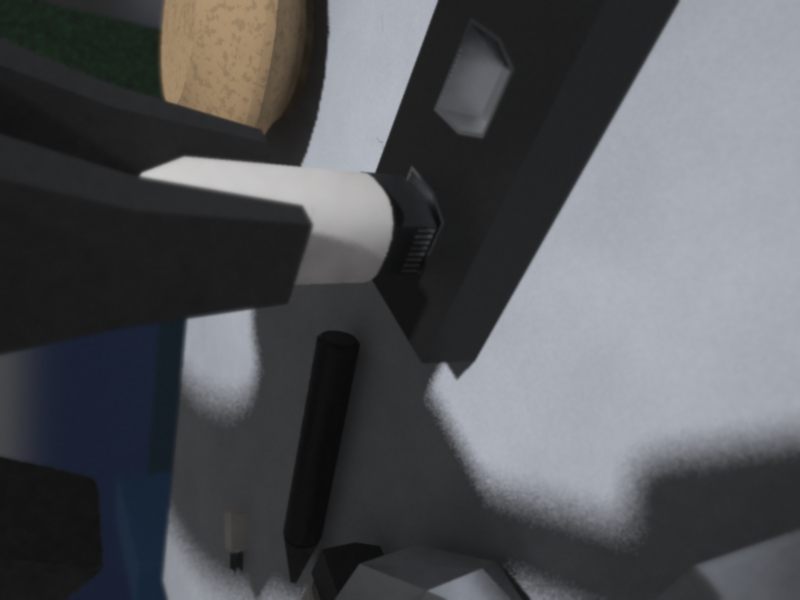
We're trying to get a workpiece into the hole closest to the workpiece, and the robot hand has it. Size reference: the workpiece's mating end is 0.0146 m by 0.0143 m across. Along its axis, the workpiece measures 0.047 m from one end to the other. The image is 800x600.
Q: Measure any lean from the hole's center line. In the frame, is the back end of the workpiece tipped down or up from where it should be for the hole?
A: down

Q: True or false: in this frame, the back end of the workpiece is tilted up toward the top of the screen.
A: False

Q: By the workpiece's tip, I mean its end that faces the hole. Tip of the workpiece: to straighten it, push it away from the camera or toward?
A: Toward

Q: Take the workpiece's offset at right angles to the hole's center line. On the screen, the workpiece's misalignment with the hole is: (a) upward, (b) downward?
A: (b) downward

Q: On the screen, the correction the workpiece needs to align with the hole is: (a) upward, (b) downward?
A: (a) upward

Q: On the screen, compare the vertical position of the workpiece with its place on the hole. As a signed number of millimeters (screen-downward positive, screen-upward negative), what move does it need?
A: -0.8 mm
